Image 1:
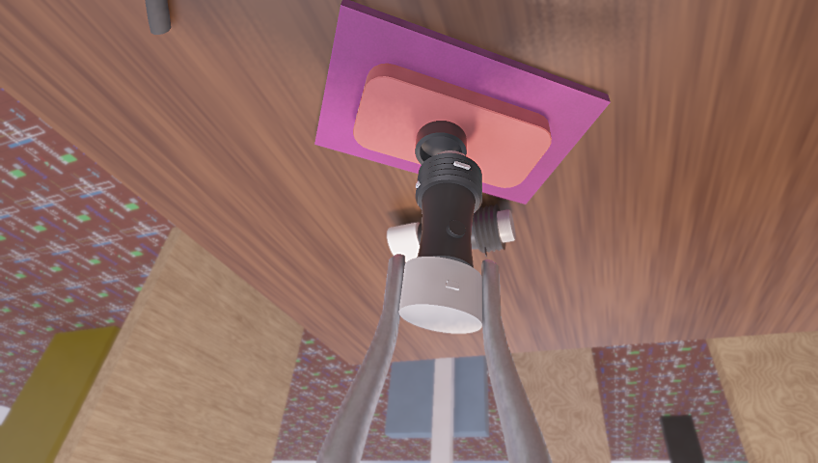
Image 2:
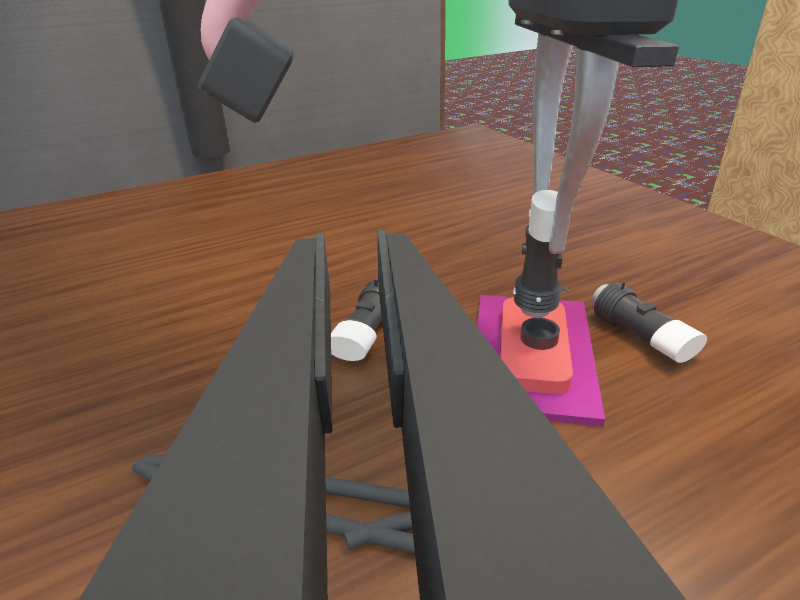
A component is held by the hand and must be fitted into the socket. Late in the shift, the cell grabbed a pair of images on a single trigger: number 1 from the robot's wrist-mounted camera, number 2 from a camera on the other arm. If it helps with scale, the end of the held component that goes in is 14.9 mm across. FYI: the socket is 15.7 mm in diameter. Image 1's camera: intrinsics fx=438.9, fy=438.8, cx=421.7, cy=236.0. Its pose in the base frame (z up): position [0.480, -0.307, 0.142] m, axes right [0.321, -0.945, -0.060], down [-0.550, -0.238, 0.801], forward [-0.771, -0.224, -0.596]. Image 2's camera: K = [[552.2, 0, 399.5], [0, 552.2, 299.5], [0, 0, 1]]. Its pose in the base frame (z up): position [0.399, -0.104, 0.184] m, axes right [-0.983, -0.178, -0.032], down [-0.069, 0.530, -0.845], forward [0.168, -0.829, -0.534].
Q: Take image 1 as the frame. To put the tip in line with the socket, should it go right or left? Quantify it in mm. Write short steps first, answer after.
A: Tip at (450, 165), socket at (440, 152)
Gap along the axis ≈ 9.0 mm
Pushed straight in, it lands at (451, 148)
Its miss has a component of 10.4 px right
Scale that way ≈ 2.73 px/mm
Offset = 10.4 / 2.73 = 3.8 mm
Answer: 3.8 mm left
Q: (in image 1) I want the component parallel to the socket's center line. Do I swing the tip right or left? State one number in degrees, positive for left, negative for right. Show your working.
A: Tip at (450, 165)
50 mm back along its center line: (442, 288)
If it were straight, that would be at (446, 289)
The difference has a component of 4.1 px left
At about 3.52 px/mm, that's 4.1 / 3.52 = 1.2 mm
Its rear end leans asin(1.2 / 50) = 1° that way, so its tip points right
Answer: 1
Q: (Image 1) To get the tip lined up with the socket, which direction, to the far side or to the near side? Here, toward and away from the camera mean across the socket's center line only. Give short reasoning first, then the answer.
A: Image 1: tip at (450, 165), socket at (440, 152)
Image 2: tip at (535, 309), socket at (540, 327)
Let g be the gap along the axis, d the offset away from image 1's camera, and s the offset to the right in image 1
s ≈ 3.8 mm
In image 1 it looks 4.3 mm out along the axis: 0.68 g + 0.74 d - 0.01 s = 4.3
In image 2 it looks -3.7 mm across the axis (right is positive): 0.9 d - 0.43 s = -3.7
Solving: g = 8.9 mm, d = -2.3 mm
Answer: Far side
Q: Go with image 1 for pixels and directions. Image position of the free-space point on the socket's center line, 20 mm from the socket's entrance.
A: (438, 193)
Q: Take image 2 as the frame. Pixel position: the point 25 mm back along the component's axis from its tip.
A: (540, 267)
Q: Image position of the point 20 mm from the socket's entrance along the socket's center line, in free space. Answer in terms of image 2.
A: (544, 294)
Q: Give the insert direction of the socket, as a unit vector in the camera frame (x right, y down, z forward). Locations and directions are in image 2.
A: [0.03, 0.85, 0.53]
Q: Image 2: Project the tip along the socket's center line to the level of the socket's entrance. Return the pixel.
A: (533, 324)
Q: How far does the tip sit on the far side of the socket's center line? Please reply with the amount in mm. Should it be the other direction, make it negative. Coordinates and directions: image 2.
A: 2.5
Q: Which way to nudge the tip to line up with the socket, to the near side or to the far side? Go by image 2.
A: Near side
